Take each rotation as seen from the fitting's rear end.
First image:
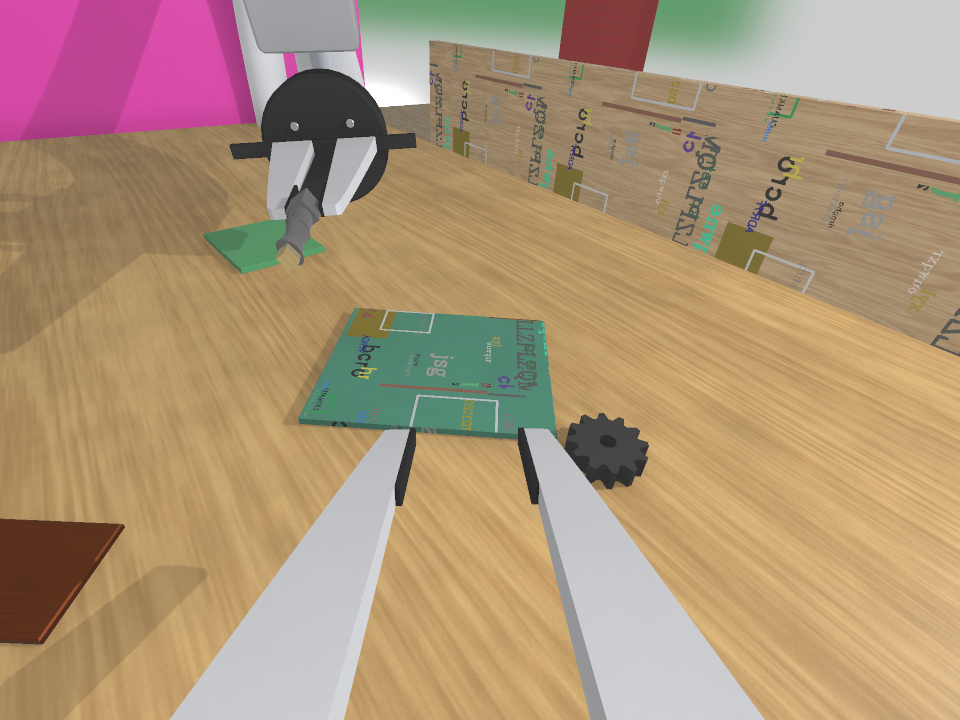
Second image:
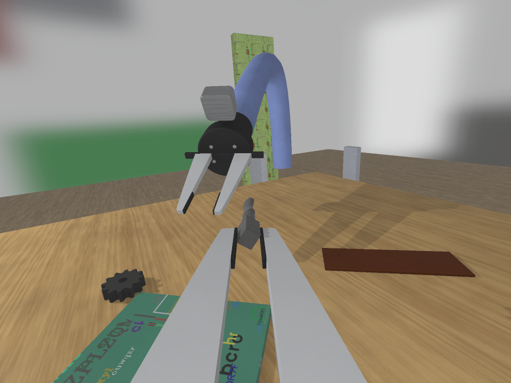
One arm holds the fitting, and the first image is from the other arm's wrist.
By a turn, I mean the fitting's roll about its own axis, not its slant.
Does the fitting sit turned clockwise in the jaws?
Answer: Yes
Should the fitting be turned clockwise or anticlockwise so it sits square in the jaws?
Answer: Anticlockwise
